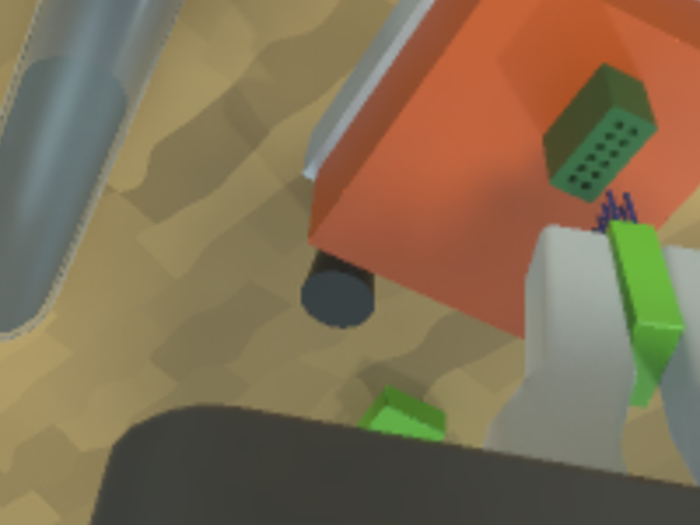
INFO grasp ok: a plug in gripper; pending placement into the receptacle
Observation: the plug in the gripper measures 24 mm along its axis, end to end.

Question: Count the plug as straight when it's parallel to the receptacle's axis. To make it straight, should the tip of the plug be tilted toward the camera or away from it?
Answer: The tip should be tilted 3° away from the camera.

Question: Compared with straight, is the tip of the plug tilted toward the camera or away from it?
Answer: The tip is tilted 3° toward the camera.

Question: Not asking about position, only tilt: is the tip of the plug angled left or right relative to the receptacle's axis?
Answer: Left

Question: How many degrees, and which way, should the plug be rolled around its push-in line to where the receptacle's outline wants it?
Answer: 19° clockwise.

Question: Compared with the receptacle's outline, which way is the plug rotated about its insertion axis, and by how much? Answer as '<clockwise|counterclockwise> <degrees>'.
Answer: counterclockwise 19

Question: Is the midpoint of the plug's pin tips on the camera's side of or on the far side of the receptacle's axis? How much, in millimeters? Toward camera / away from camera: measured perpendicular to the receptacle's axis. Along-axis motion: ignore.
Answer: Far side, 1.8 mm

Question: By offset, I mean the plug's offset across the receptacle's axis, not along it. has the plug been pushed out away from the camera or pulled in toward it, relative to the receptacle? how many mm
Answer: pushed out away from the camera, 1.8 mm
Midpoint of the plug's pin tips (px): [605, 224]
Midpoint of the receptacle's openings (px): [602, 156]
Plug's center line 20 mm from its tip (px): [635, 339]
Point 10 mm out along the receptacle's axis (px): [612, 201]
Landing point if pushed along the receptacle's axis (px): [593, 166]
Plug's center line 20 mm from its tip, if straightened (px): [629, 335]
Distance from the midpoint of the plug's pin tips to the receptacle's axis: 2.5 mm
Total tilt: 3 degrees
